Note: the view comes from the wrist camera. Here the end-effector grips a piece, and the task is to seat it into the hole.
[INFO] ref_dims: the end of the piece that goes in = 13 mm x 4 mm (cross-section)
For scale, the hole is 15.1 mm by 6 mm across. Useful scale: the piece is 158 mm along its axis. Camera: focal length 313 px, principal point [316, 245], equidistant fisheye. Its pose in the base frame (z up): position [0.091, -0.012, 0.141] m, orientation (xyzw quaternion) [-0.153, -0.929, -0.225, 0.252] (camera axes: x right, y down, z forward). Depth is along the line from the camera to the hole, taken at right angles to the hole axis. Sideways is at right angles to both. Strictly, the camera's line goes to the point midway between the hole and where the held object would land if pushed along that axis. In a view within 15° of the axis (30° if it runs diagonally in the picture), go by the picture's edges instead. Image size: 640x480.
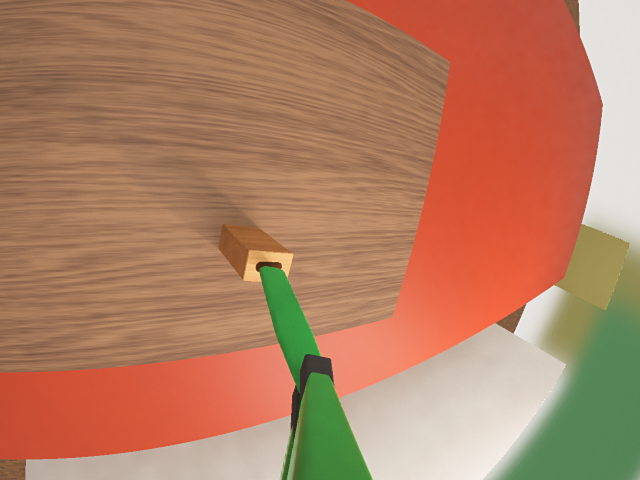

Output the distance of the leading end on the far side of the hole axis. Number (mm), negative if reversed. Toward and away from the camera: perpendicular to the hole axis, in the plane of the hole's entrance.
0

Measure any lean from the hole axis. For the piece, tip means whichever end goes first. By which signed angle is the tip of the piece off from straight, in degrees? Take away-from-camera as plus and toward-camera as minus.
+15°

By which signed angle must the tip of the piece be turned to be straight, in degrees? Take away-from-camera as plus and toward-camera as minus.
-15°

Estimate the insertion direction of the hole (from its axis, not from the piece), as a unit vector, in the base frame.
[0.00, 0.00, -1.00]

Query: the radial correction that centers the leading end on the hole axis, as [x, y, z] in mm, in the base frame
[0.0, -0.1, 0.0]

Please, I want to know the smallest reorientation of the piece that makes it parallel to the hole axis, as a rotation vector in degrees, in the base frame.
[-9, -16, 0]

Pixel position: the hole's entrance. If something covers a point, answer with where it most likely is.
[269, 267]

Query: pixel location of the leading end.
[271, 269]

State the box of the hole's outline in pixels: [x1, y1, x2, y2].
[255, 261, 282, 272]

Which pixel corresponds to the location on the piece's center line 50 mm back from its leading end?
[289, 321]

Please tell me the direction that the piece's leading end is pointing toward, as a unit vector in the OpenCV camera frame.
[-0.26, -0.30, 0.92]

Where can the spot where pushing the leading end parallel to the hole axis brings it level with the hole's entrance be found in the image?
[269, 267]

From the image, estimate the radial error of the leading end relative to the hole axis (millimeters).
0 mm
